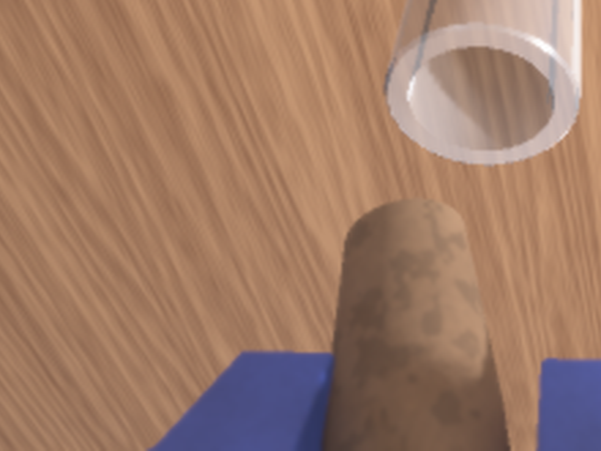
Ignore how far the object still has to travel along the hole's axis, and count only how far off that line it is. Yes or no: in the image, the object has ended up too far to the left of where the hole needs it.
Yes
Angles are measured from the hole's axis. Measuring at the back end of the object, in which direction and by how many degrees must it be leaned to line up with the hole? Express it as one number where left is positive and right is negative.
+12.6°
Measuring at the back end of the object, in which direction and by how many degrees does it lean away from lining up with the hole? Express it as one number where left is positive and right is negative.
-12.6°
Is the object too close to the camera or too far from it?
Too far
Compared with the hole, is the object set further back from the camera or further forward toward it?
Further back
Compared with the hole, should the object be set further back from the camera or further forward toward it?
Further forward
